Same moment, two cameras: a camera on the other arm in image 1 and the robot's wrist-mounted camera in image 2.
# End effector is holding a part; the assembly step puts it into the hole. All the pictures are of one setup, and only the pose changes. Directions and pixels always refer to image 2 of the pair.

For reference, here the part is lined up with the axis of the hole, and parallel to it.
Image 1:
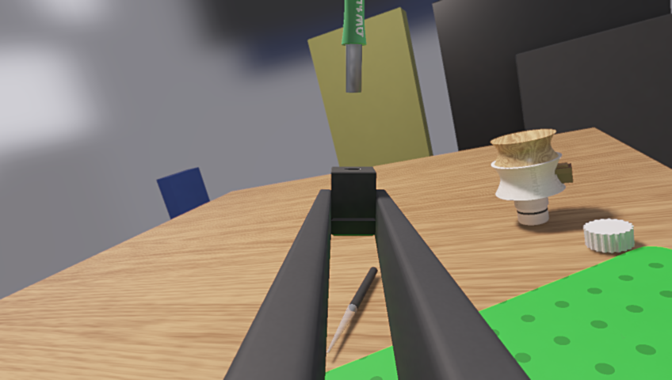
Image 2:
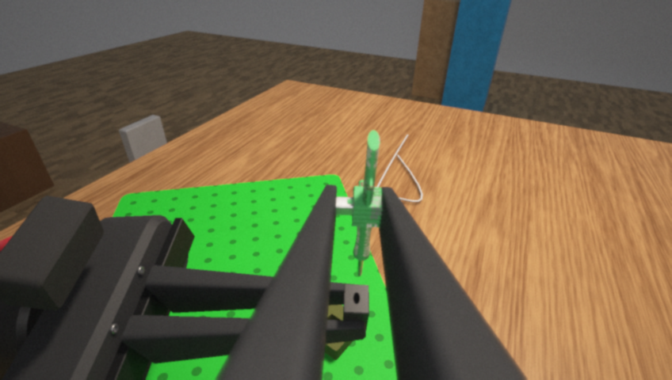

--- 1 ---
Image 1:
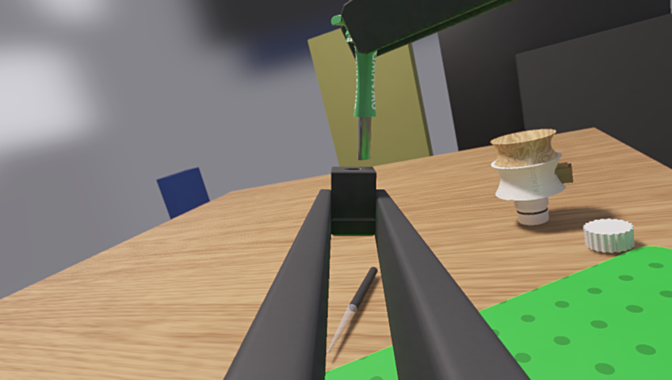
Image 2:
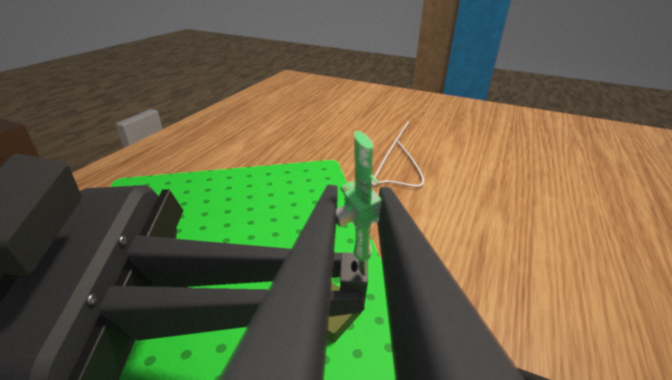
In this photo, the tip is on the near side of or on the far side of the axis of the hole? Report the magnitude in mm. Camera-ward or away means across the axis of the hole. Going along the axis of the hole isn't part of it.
Near side, 4.0 mm

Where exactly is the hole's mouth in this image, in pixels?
[354, 266]

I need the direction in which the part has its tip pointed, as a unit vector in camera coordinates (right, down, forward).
[0.04, 0.67, 0.74]

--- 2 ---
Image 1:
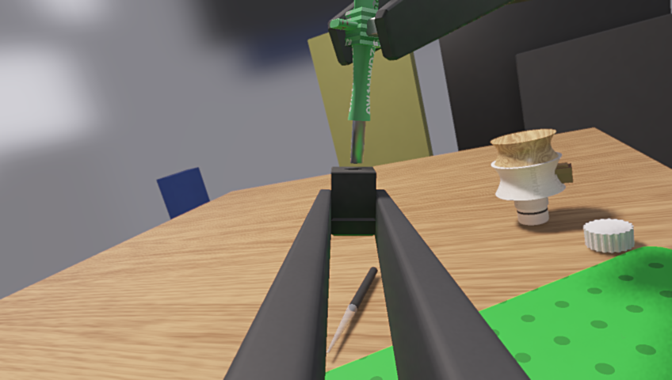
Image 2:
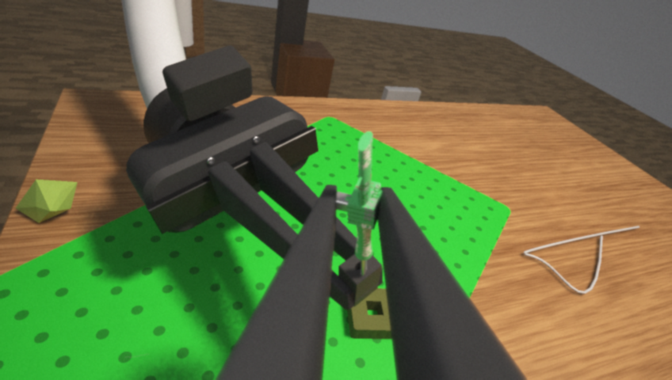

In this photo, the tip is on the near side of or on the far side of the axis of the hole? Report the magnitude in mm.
Near side, 3.6 mm

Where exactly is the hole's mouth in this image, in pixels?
[360, 265]

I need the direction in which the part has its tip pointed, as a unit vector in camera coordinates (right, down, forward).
[0.04, 0.66, 0.75]
